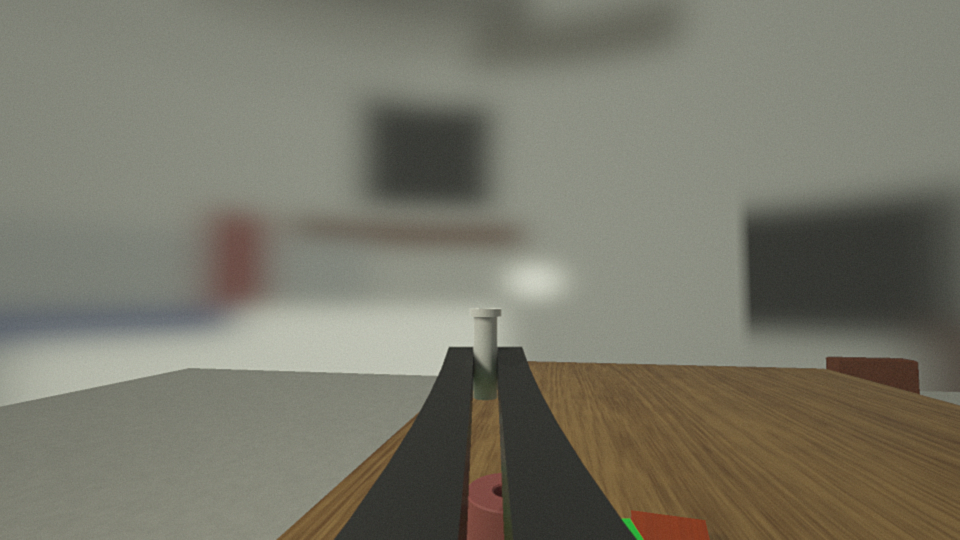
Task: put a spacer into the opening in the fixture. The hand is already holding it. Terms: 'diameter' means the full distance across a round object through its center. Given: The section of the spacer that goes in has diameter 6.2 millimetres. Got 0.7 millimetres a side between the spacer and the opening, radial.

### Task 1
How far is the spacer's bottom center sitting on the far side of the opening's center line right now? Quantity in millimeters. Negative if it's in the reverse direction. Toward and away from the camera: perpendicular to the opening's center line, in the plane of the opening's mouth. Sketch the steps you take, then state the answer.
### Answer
Bottom at [485, 397], opening at [507, 490]
Gap along the axis ≈ 24.8 mm
Pushed straight in, it lands at [485, 494]
Its miss has a component of 4.5 px to the near side
Scale that way ≈ 1.84 px/mm
Offset = 4.5 / 1.84 = 2.4 mm
Answer: -2.4

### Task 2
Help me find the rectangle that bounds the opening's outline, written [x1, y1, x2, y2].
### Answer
[493, 483, 521, 497]

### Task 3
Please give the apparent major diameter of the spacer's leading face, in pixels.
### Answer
24 px

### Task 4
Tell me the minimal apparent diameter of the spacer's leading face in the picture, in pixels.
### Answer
6 px

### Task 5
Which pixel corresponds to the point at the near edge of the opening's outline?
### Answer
[507, 497]

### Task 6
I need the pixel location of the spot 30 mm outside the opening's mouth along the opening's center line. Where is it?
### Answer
[507, 375]

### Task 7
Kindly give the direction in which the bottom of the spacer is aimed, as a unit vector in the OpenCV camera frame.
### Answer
[0.00, 1.00, -0.05]

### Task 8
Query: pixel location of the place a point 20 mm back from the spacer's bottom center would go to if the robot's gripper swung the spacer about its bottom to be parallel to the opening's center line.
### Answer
[485, 320]

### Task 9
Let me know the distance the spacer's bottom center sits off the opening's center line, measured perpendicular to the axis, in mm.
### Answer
6.3 mm
